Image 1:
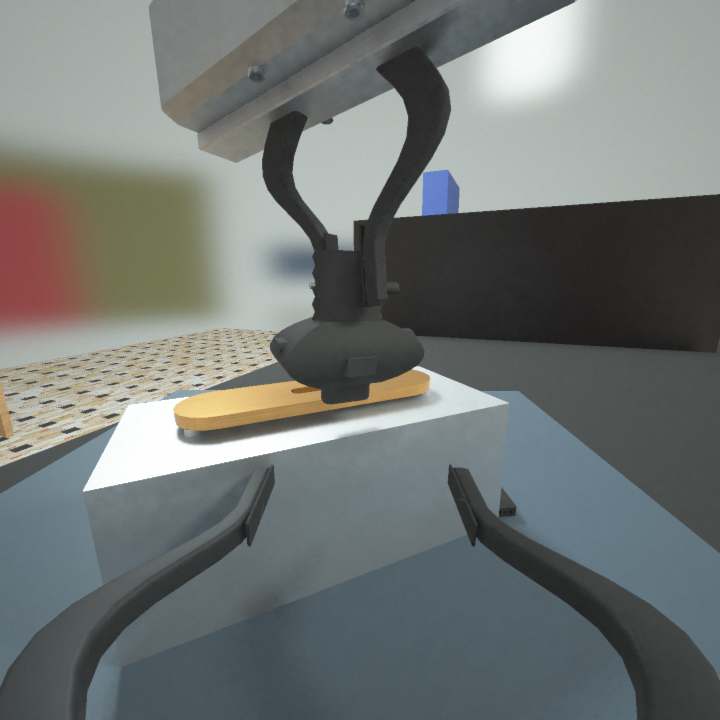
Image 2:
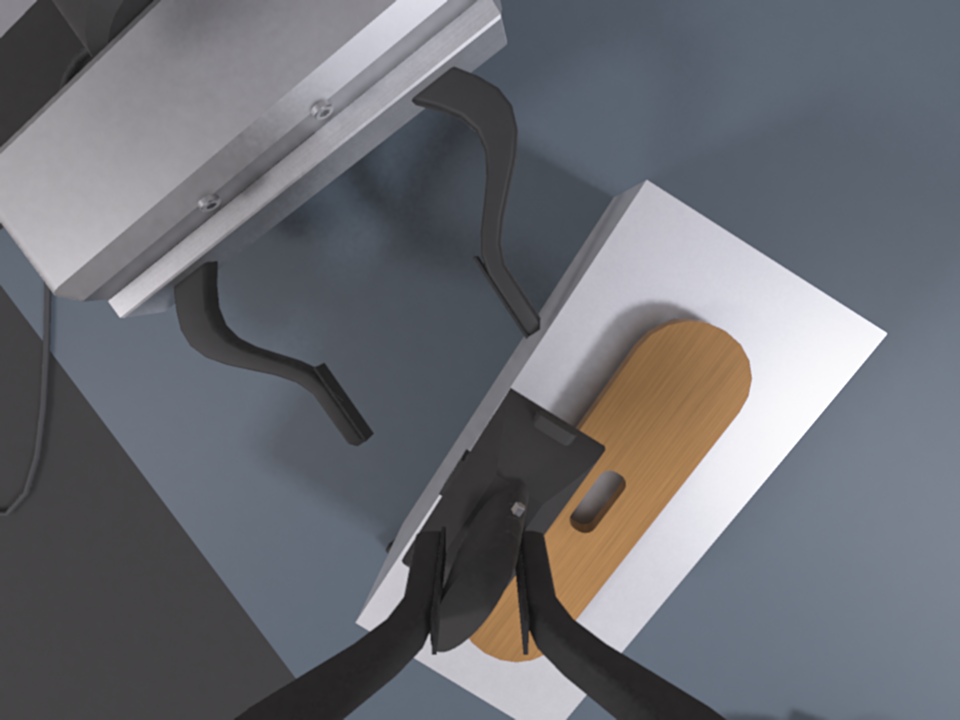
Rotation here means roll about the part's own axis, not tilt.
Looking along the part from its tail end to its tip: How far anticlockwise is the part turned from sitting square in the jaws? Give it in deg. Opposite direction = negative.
-30.4
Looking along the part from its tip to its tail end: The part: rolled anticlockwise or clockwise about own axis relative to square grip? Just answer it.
anticlockwise
